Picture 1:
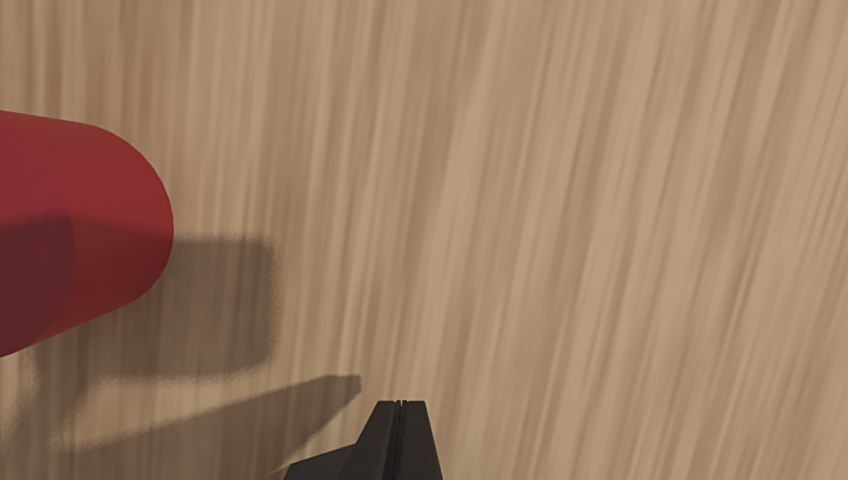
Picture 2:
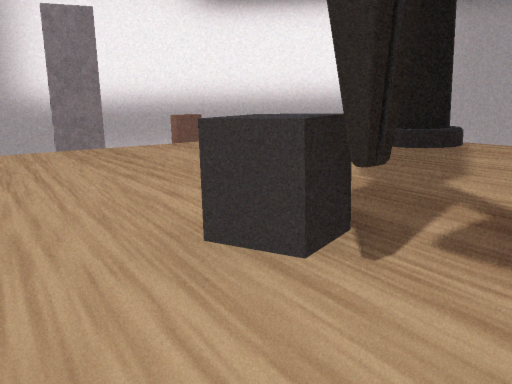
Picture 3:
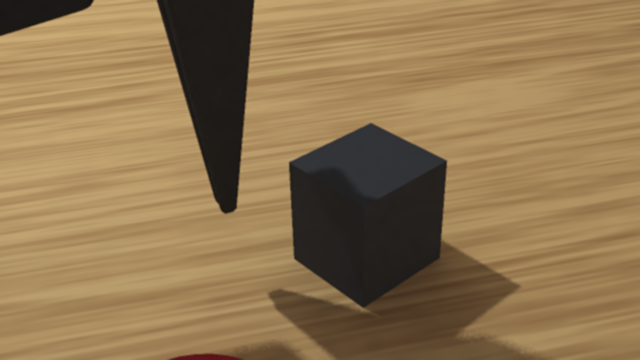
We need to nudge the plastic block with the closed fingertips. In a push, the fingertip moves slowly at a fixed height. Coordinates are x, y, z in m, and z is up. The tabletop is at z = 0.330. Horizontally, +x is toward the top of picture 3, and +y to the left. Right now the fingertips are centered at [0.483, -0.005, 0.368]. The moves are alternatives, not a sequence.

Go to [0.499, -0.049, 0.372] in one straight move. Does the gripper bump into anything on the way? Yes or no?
Yes

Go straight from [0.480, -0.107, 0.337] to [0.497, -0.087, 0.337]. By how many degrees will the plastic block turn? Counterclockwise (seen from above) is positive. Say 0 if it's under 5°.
24

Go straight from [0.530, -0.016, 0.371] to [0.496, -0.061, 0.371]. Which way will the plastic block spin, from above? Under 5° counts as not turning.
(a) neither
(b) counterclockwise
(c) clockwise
a
